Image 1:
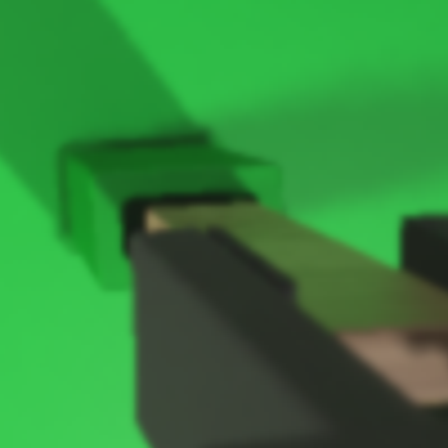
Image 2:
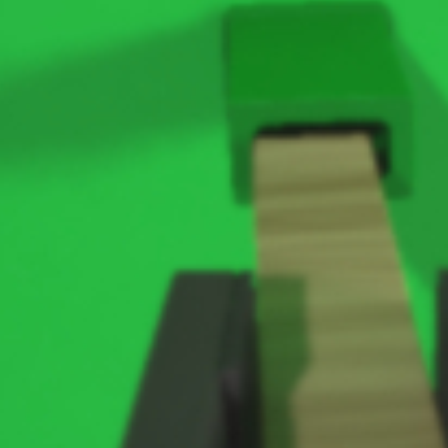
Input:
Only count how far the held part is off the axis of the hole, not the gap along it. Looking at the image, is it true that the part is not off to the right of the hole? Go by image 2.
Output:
Yes
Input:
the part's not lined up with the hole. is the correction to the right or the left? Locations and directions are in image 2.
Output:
to the right
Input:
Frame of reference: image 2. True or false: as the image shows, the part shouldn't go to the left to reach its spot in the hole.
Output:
True
